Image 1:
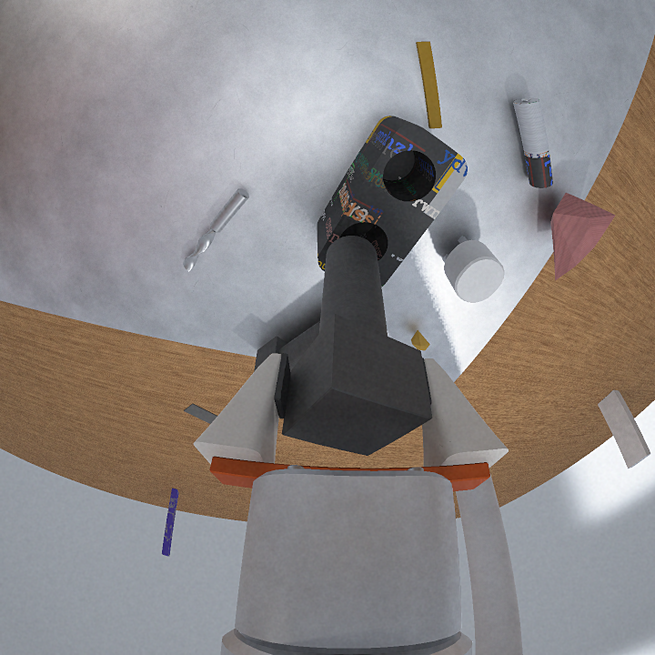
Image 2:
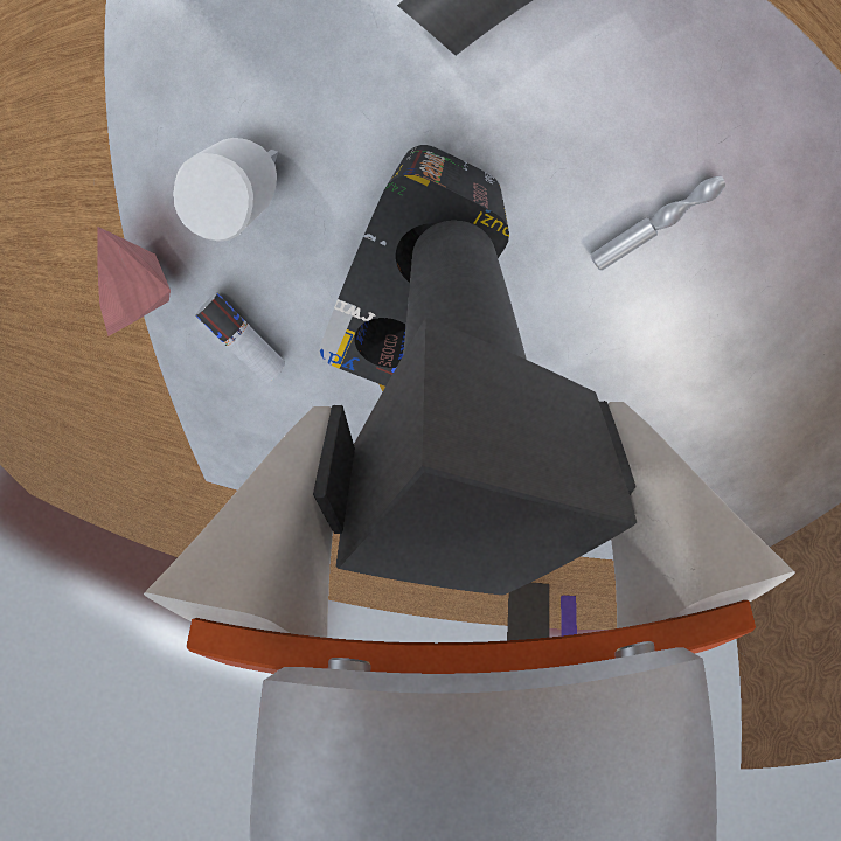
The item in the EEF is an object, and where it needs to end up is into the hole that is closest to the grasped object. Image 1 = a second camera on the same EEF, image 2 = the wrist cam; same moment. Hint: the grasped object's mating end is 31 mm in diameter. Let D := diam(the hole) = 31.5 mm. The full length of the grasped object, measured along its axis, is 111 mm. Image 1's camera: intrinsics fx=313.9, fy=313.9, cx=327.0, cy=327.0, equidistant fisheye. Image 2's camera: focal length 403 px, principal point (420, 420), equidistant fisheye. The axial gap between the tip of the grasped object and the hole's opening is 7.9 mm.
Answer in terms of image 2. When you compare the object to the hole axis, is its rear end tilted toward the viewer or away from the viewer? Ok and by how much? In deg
3° toward

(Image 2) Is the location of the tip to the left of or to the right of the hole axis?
right

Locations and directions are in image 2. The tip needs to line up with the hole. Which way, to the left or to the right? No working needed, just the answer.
left
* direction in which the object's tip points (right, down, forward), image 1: [0.05, -0.71, 0.70]
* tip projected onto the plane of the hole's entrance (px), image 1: (350, 251)
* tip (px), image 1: (351, 257)

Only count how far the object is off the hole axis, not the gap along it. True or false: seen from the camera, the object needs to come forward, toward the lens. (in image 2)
False

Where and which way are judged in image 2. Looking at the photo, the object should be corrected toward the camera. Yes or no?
No
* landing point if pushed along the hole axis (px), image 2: (455, 249)
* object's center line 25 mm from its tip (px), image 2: (457, 292)
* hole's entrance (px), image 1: (363, 245)
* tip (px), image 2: (454, 258)
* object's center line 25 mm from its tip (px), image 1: (352, 282)
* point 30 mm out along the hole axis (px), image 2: (427, 301)
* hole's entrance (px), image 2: (435, 259)
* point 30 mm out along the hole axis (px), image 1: (370, 270)

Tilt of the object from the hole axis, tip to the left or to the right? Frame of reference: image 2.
left

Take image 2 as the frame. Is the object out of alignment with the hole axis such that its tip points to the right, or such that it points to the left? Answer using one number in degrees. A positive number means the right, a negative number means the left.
-5

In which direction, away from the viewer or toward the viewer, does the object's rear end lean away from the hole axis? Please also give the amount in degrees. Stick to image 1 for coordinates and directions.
1° away

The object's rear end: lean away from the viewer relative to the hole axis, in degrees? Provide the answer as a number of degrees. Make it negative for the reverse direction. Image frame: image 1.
+1
